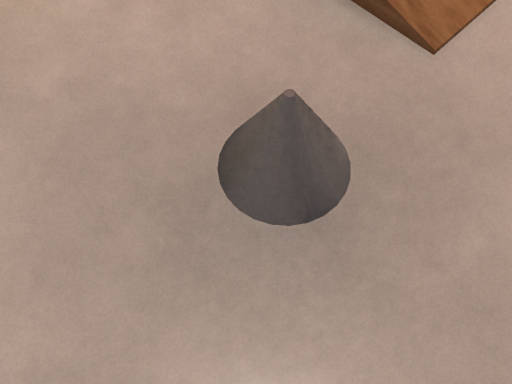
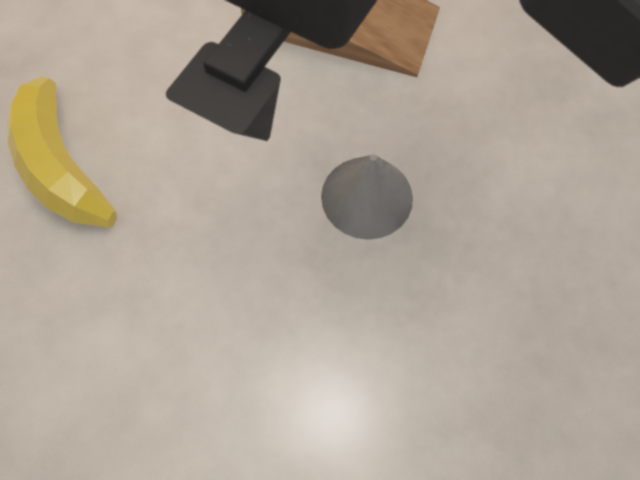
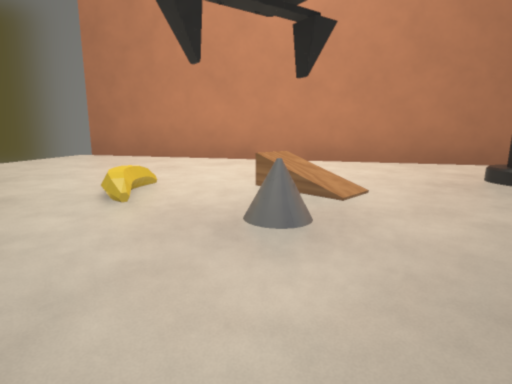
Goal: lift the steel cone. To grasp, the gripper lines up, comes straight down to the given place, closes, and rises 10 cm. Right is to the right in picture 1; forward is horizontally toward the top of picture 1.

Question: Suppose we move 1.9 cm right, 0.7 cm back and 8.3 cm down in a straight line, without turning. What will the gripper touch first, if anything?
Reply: Nothing

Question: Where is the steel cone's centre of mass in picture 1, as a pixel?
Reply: (285, 149)
